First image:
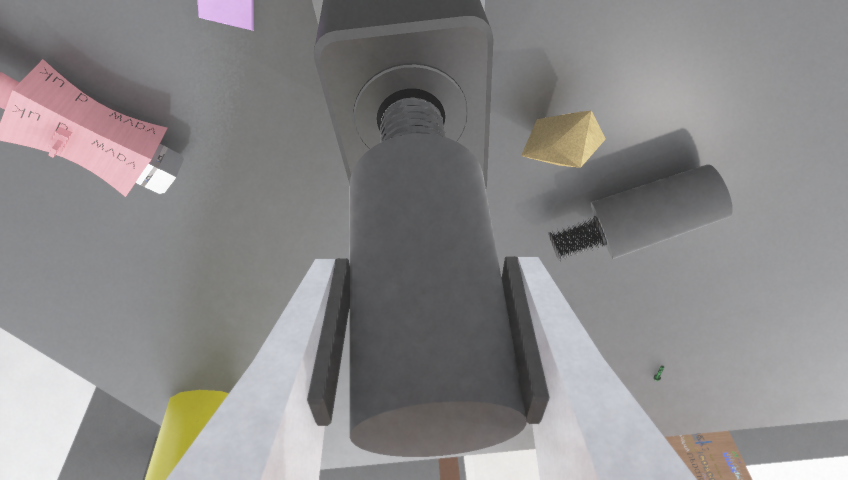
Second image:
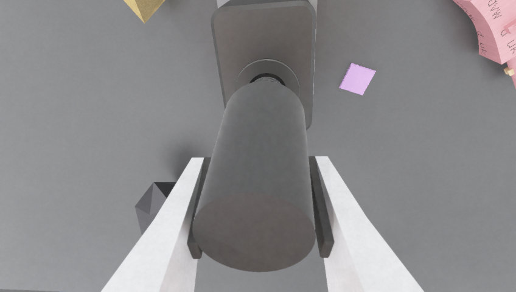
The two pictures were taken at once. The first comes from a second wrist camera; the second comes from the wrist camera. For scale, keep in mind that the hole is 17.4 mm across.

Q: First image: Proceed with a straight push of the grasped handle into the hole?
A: Yes. It's lined up and straight, so push it straight in.
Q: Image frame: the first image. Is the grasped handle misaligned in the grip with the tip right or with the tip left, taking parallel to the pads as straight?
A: Left
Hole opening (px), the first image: (411, 119)
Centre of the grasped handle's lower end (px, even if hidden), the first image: (411, 124)
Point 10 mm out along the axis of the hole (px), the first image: (413, 144)
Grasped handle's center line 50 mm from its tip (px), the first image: (426, 292)
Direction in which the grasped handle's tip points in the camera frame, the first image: [-0.07, -0.77, 0.64]
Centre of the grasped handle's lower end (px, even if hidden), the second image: (266, 93)
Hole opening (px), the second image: (266, 92)
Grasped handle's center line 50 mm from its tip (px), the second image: (260, 165)
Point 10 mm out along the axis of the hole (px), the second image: (265, 102)
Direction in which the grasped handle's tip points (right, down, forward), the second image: [0.06, -0.56, 0.83]
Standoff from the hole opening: 2 mm
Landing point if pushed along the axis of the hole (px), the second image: (266, 92)
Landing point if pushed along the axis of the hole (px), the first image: (411, 120)
